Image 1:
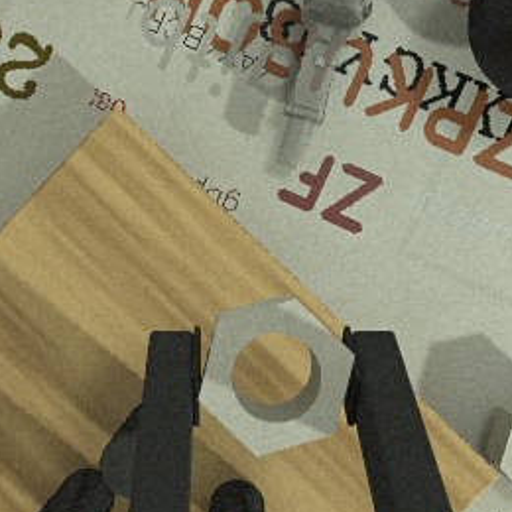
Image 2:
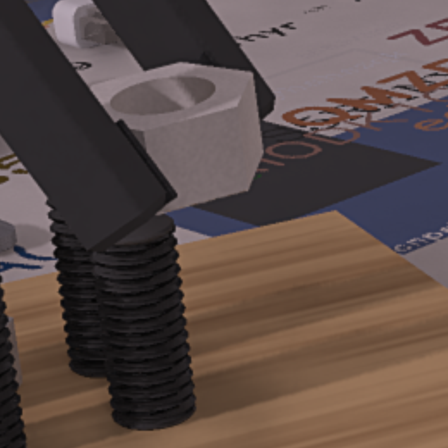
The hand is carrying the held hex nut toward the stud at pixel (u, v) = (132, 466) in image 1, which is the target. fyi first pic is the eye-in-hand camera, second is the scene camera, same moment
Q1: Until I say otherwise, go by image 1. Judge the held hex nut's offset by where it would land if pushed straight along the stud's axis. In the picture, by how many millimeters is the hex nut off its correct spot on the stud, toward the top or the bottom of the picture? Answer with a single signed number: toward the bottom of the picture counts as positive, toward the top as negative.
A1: -28.2 mm

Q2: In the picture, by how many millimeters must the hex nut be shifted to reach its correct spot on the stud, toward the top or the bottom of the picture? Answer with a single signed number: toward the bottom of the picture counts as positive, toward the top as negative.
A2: +28.2 mm

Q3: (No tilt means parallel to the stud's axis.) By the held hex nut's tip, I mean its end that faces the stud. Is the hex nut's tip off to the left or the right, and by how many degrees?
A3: The left, 4°

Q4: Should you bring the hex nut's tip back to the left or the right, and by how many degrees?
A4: The right, 4°

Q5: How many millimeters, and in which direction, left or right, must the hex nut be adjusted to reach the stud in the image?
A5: 32.2 mm, left
